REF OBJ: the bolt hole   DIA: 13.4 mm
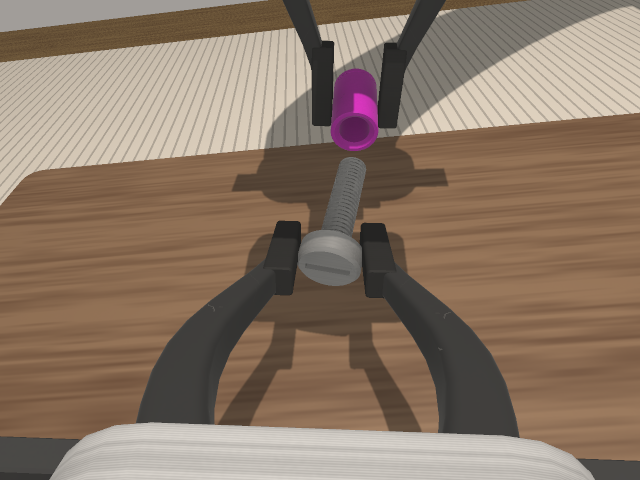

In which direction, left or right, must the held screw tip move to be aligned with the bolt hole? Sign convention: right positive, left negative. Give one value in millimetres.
0.4

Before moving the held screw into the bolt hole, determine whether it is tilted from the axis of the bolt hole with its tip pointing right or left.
Right

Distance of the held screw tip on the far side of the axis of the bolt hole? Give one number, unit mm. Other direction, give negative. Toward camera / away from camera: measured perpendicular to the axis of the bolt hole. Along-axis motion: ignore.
5.5
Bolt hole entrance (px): [354, 132]
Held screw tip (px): [352, 167]
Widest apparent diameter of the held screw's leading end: 27 px
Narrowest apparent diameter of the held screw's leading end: 20 px
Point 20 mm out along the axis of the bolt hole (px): [353, 162]
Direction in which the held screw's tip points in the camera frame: [0.21, -0.77, 0.60]
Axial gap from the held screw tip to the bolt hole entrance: 16.4 mm
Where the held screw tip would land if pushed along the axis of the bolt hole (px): [353, 142]
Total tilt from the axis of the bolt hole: 9°
